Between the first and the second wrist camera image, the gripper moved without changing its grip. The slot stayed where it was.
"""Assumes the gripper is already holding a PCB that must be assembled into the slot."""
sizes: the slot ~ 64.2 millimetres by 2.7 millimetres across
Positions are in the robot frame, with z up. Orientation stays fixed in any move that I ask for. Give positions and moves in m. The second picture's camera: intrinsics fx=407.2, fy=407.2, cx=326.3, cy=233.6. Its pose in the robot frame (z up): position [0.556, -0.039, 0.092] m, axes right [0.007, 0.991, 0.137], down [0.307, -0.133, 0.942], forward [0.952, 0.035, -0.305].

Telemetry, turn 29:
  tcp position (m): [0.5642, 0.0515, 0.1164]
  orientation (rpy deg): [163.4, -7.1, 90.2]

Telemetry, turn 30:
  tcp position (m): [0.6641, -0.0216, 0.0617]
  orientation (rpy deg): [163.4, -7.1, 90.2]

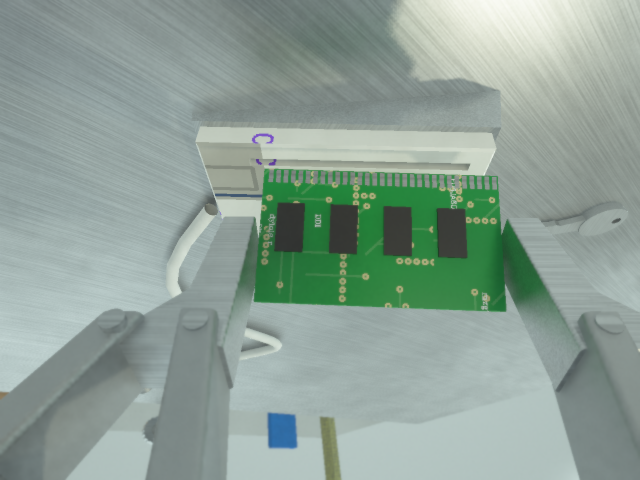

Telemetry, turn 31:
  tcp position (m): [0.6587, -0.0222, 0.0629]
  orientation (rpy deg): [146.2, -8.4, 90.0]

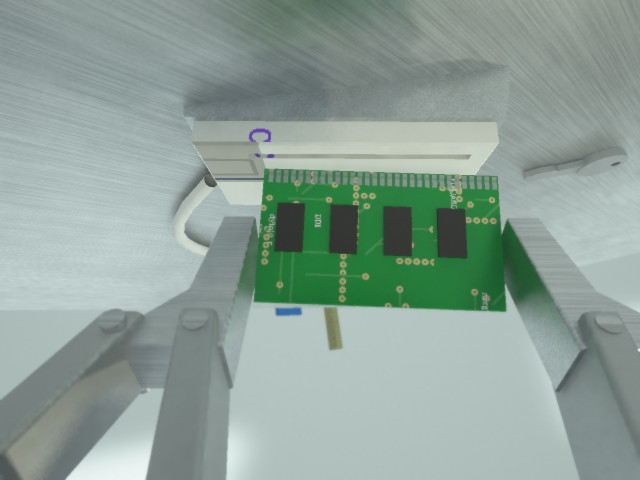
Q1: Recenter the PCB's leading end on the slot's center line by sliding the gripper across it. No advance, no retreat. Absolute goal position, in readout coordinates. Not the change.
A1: [0.6631, -0.0276, 0.0621]
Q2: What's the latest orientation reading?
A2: [146.2, -8.4, 90.0]
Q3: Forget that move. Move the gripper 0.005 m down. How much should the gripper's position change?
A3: [0.0000, 0.0000, -0.0050]
